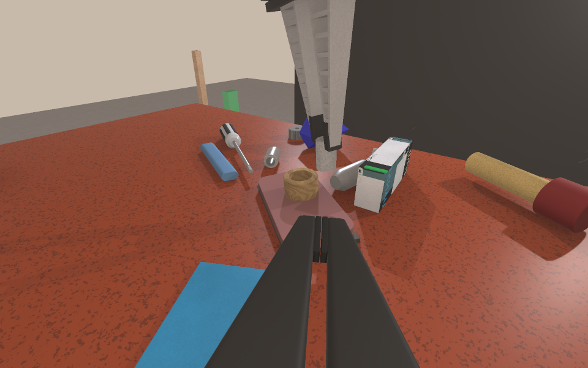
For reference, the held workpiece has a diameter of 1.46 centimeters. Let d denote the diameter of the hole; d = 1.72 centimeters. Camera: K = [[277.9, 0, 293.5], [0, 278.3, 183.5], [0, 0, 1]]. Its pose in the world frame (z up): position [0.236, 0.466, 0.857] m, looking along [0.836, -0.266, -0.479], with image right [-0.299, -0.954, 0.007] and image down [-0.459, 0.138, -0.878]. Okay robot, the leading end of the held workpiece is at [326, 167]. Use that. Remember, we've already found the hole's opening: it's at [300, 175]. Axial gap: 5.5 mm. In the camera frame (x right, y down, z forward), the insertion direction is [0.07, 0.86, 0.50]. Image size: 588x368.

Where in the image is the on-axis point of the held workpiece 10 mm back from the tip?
[326, 155]

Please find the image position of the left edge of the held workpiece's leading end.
[316, 168]

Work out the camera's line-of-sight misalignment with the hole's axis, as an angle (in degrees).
62

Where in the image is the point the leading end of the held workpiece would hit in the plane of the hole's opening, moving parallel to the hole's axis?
[326, 174]

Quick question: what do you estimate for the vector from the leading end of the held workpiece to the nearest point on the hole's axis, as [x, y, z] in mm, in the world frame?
[6.5, 18.0, -1.5]

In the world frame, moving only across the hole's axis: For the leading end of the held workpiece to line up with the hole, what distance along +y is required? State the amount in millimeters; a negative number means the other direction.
+18.0

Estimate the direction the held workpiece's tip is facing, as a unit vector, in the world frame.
[-0.03, -0.06, -1.00]

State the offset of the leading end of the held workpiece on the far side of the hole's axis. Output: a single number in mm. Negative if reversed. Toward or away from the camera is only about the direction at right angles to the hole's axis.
0.0

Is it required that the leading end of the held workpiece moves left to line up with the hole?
Yes

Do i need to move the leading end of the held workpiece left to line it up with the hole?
Yes
